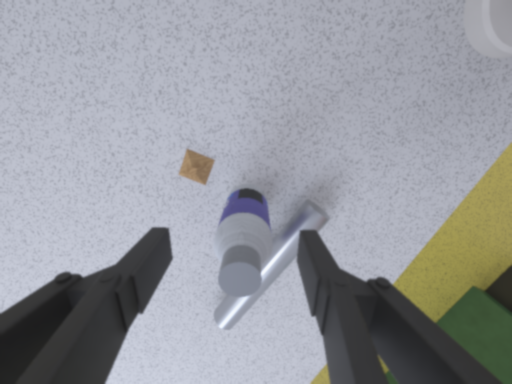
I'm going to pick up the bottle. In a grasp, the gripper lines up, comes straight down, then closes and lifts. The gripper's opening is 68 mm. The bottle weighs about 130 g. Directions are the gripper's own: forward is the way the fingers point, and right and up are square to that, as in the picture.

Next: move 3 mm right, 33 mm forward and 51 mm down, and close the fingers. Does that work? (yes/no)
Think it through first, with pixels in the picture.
Open fingertips: (198, 277) and (288, 278)
Their height above the table: 102 mm
Way in: clear.
The fingers overlap it by 22 mm from their tips.
They meet a corner or a slope.
That's too steep for friction to hold.
Answer: no

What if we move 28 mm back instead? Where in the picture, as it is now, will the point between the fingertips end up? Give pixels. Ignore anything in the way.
(228, 283)

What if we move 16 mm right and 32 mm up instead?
(266, 189)

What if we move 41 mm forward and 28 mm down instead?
(240, 244)

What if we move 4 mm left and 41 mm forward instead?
(234, 211)
